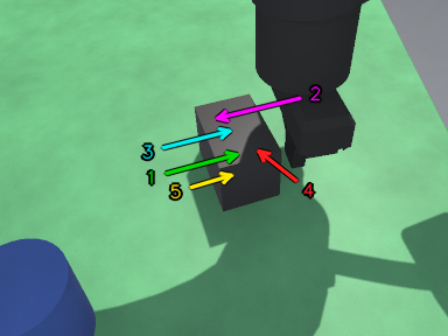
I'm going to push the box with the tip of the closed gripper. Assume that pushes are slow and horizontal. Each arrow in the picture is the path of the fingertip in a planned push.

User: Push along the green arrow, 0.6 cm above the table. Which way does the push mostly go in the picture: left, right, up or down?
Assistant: right

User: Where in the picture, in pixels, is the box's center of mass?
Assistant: (236, 150)

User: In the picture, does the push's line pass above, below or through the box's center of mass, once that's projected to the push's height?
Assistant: Above it

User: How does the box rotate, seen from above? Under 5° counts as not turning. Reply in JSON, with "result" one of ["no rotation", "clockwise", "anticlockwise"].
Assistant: {"result": "clockwise"}
